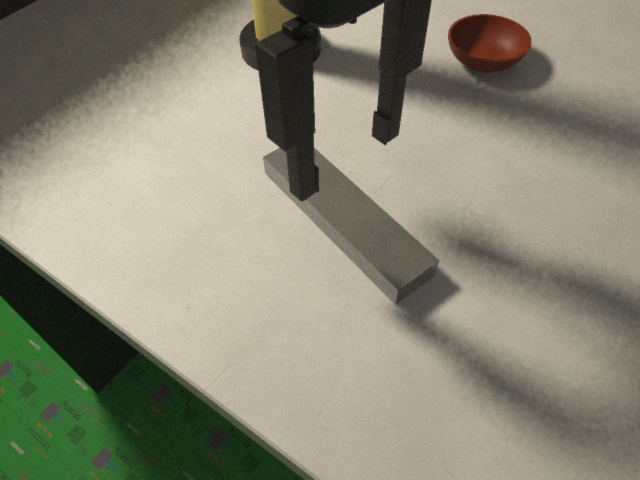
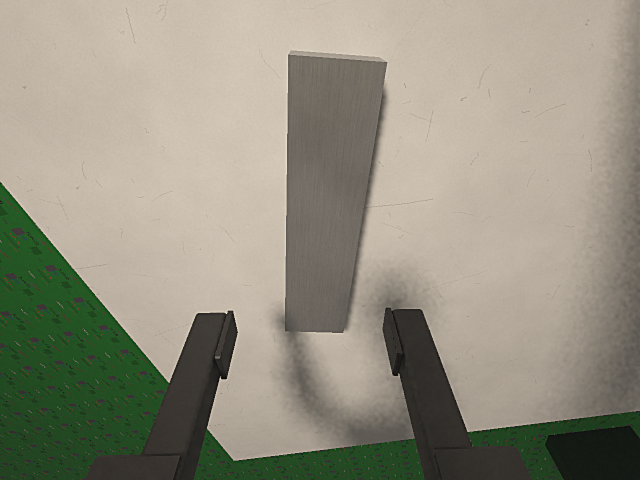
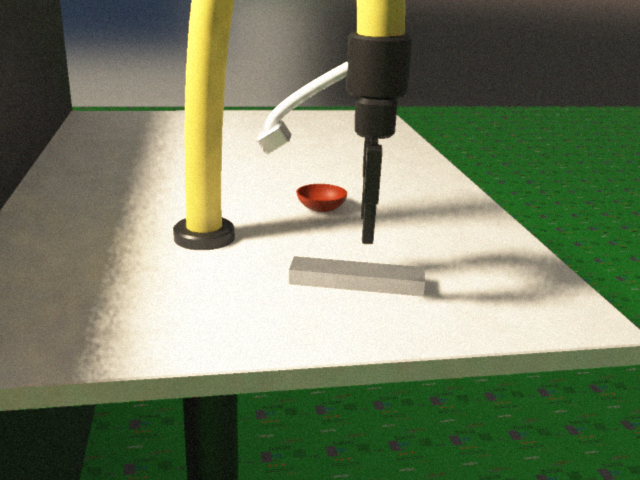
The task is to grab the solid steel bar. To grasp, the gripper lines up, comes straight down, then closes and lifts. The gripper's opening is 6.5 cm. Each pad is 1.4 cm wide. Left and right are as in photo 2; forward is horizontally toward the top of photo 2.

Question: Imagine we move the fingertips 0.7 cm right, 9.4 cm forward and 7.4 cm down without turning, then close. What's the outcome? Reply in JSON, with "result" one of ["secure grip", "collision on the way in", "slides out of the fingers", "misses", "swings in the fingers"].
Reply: {"result": "swings in the fingers"}

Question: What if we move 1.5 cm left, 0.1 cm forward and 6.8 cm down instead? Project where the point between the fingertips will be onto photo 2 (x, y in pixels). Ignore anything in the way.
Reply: (286, 234)

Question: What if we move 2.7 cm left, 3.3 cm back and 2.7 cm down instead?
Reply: (263, 324)

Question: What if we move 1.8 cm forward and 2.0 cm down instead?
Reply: (309, 259)

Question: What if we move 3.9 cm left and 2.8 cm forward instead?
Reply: (209, 271)
